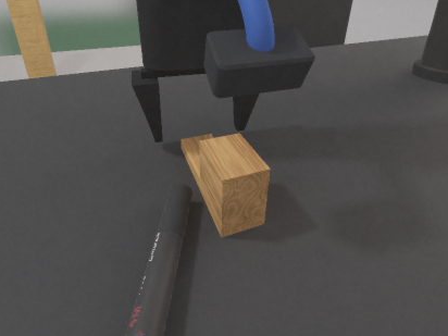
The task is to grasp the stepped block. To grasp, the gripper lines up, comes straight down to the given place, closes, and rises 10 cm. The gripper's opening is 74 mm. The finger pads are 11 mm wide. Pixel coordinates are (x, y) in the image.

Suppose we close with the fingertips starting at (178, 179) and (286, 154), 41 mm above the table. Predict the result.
It's held firmly, and lifts cleanly.
